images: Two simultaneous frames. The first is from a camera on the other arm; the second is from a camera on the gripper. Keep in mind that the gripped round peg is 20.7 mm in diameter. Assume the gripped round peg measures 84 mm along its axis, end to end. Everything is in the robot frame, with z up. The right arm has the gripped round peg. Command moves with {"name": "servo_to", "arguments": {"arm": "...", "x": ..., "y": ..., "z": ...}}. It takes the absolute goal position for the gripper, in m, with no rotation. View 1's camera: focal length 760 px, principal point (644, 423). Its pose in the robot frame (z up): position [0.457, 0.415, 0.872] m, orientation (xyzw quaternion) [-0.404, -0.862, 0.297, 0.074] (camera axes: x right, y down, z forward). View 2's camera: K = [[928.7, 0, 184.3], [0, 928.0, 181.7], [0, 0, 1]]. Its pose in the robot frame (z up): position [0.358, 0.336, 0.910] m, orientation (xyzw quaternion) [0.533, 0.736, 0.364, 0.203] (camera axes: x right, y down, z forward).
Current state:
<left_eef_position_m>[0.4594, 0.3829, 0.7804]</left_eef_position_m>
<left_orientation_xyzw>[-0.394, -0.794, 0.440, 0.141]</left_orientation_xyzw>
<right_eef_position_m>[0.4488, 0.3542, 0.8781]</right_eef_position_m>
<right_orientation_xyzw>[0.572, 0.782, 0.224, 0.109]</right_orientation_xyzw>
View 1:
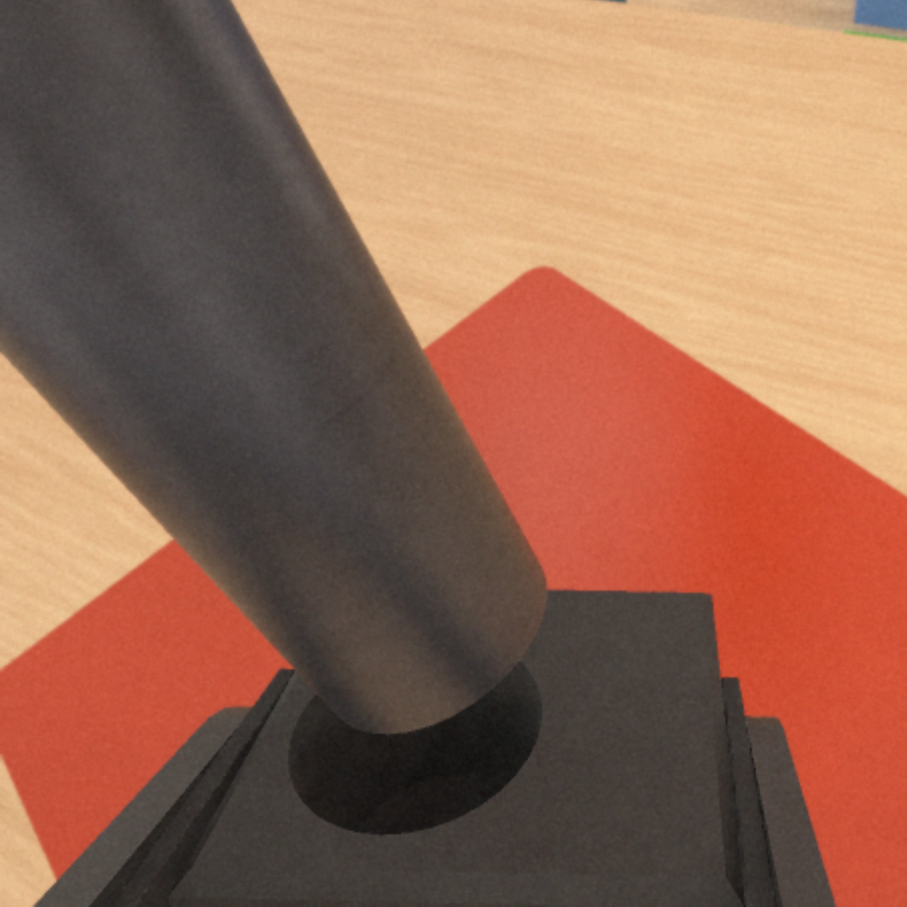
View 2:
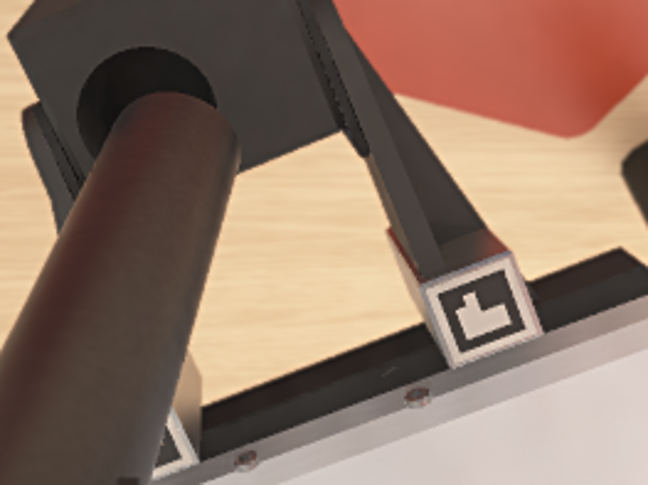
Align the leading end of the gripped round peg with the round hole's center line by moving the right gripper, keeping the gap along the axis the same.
{"name": "servo_to", "arguments": {"arm": "right", "x": 0.4496, "y": 0.3495, "z": 0.8773}}
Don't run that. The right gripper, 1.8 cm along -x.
{"name": "servo_to", "arguments": {"arm": "right", "x": 0.4308, "y": 0.3542, "z": 0.8781}}
